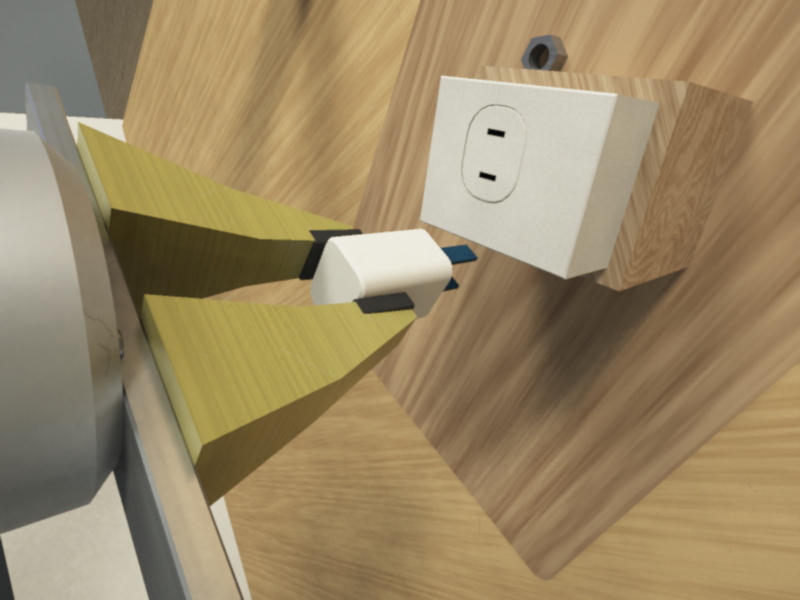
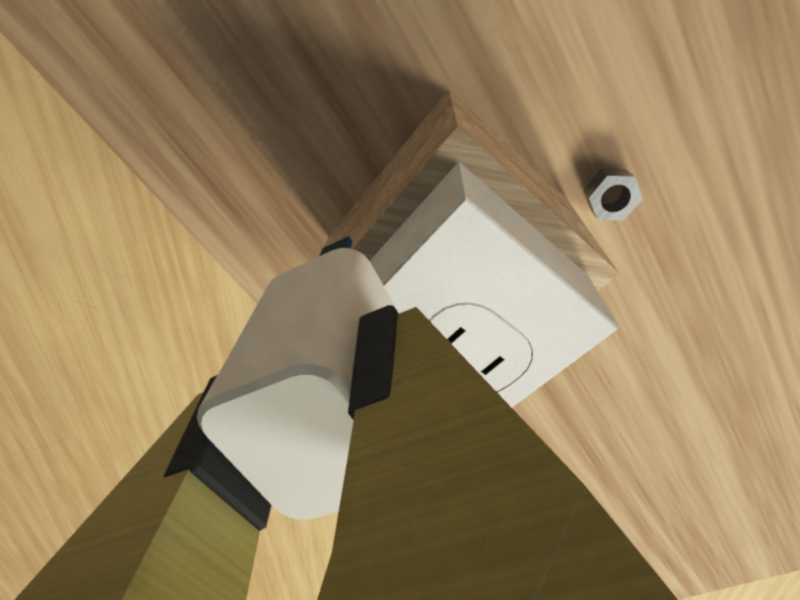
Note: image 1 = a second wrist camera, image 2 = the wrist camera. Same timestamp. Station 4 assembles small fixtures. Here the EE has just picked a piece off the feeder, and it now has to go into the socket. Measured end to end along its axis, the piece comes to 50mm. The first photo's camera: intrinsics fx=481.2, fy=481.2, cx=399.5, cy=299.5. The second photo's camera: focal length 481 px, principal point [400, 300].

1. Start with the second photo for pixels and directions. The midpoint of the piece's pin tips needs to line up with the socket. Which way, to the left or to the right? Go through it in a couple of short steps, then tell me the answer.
Leading end at [353, 269], socket at [473, 351]
Gap along the axis ≈ 2.9 mm
Pushed straight in, it lands at [354, 262]
Its miss has a component of 121.9 px to the left
Scale that way ≈ 4.42 px/mm
Offset = 121.9 / 4.42 = 27.6 mm
So: Right

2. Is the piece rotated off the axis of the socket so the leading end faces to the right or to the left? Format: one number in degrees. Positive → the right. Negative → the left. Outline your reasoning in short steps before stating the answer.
Leading end at [353, 269]
30 mm back along its center line: [330, 356]
If it were straight, that would be at [327, 358]
The difference has a component of 3.2 px to the right
At about 6.35 px/mm, that's 3.2 / 6.35 = 0.5 mm
Its rear end leans asin(0.5 / 30) = 1° that way, so its leading end points to the left
So: -1

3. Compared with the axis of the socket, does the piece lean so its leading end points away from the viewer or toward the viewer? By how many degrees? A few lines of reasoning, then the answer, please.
Leading end at [353, 269]
30 mm back along its center line: [330, 356]
If it were straight, that would be at [327, 358]
The difference has a component of 2.3 px toward the viewer
At about 5.05 px/mm, that's 2.3 / 5.05 = 0.5 mm
Its rear end leans asin(0.5 / 30) = 1° that way, so its leading end points away from the viewer
So: Away, 1 degree

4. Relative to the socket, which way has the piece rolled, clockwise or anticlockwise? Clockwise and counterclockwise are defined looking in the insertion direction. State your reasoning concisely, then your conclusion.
Across its leading end, its midline runs from [340, 274] to [366, 263]
Matched to the socket, that would run from [344, 279] to [362, 258]
So it's rolled about 24° clockwise
So: Clockwise

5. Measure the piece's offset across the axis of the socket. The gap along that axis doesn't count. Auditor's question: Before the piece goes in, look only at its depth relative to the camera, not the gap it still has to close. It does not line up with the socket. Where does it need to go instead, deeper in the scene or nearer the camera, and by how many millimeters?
Deeper in the scene, 22.5 mm

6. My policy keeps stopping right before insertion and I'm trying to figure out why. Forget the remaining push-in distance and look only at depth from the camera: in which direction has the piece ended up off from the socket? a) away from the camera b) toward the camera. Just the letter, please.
b
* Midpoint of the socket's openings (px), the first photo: [491, 155]
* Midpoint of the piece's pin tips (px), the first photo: [462, 266]
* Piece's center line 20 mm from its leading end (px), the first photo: [417, 274]
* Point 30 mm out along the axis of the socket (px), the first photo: [419, 153]
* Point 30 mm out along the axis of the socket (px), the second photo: [486, 451]
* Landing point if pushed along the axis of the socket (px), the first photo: [468, 265]
